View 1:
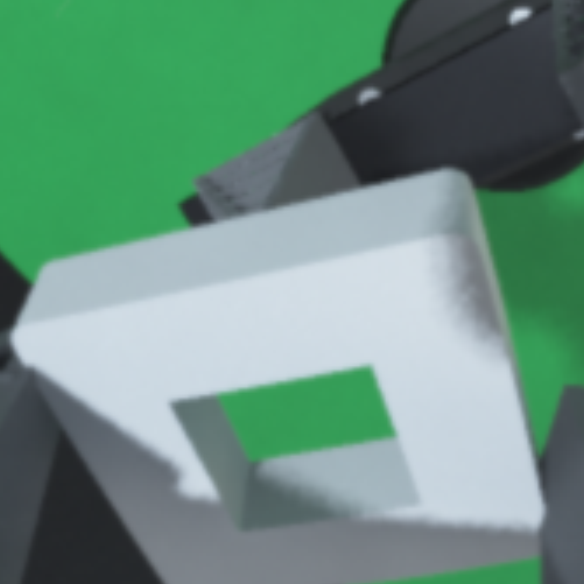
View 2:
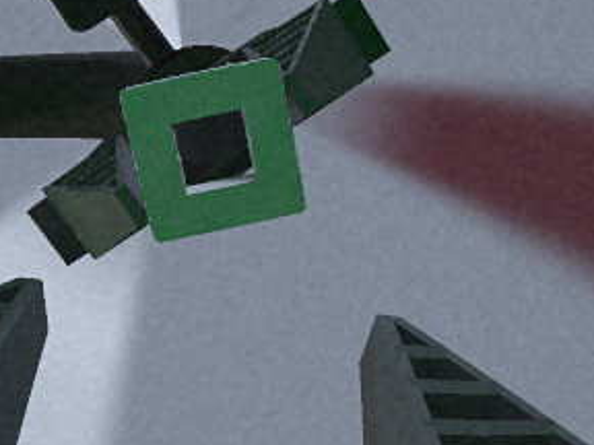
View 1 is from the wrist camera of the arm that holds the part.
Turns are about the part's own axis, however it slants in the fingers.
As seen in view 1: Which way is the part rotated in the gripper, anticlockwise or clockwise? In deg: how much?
Anticlockwise, 22 degrees
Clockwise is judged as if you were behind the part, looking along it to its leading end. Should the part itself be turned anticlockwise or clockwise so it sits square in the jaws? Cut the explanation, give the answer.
Clockwise
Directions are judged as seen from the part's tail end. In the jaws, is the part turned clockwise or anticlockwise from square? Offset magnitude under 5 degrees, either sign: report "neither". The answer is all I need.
Anticlockwise
